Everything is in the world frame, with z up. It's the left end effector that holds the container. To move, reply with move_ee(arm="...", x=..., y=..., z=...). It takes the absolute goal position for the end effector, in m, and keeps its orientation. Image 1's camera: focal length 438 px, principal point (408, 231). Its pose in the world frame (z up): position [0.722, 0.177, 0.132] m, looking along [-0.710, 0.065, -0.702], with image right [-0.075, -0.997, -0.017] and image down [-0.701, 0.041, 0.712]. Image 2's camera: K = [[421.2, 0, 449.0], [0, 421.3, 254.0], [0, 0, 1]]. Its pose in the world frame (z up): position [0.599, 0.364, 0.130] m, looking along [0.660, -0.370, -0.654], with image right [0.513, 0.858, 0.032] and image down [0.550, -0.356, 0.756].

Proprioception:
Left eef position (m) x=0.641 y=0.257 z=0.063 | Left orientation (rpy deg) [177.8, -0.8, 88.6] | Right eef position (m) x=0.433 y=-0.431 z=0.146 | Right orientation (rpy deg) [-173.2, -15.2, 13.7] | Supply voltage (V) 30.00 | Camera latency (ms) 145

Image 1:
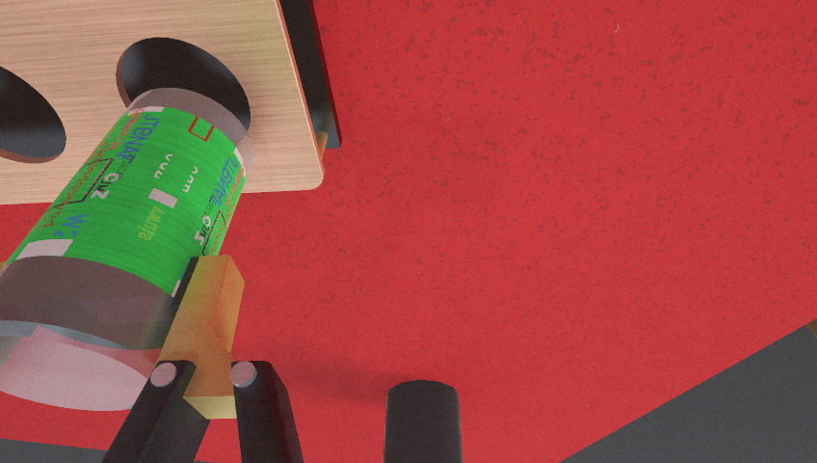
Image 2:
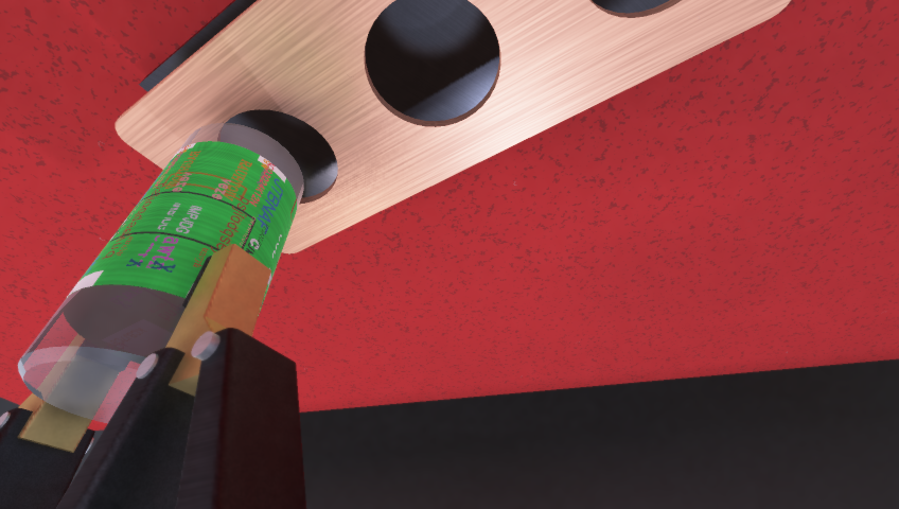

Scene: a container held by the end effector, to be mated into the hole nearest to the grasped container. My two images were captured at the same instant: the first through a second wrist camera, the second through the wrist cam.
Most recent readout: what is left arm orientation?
[177.8, -0.8, 88.6]
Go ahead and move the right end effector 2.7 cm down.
move_ee(arm="right", x=0.433, y=-0.431, z=0.119)
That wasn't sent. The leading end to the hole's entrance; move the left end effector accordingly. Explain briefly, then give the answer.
Now at x=0.641 y=0.257 z=0.063
Move by x=0.008 y=0.004 z=-0.011
x: 0.641 + 0.008 = 0.649
y: 0.257 + 0.004 = 0.261
z: 0.063 - 0.011 = 0.052
Answer: move_ee(arm="left", x=0.649, y=0.261, z=0.052)
